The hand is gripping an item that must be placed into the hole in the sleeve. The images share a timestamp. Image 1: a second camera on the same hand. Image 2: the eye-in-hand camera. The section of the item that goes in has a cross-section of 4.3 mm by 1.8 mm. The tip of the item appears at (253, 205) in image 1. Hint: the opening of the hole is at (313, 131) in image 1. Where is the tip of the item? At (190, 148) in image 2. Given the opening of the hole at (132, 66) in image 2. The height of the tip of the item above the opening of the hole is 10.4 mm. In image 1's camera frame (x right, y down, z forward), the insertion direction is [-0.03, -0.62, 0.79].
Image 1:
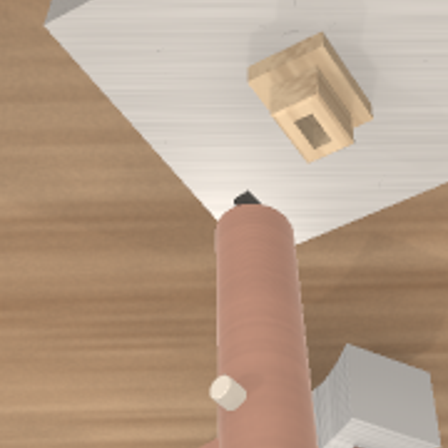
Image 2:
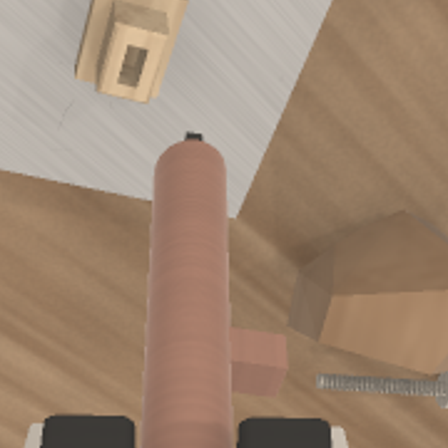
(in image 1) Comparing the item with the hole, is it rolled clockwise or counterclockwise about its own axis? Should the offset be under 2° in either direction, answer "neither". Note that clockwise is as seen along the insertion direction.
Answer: Counterclockwise
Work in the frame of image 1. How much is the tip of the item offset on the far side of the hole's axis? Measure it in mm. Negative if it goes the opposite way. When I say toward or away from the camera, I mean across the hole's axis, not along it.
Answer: +1.4
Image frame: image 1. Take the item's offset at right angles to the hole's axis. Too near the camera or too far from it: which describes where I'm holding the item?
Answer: Too far from it.
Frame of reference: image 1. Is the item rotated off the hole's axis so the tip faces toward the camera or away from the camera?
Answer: Away
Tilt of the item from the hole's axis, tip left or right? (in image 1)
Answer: Left
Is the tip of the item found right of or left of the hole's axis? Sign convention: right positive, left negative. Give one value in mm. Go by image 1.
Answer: -6.9
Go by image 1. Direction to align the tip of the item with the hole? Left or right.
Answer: Right
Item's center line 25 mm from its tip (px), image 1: (265, 392)
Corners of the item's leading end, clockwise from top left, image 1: (234, 197), (247, 189), (271, 212), (258, 221)
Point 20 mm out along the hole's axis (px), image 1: (320, 261)
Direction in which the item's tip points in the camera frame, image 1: [-0.08, -0.55, 0.83]
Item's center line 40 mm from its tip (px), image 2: (186, 430)
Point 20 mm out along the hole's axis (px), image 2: (142, 172)
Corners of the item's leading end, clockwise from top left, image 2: (186, 130), (202, 133), (194, 165), (178, 163)
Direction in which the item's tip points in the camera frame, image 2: [0.02, -0.79, 0.61]
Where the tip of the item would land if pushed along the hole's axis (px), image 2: (182, 96)
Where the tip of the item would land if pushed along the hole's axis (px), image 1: (254, 142)
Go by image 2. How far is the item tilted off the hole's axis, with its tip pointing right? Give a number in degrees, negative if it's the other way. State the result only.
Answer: +5
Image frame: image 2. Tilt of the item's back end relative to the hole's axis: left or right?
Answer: Left
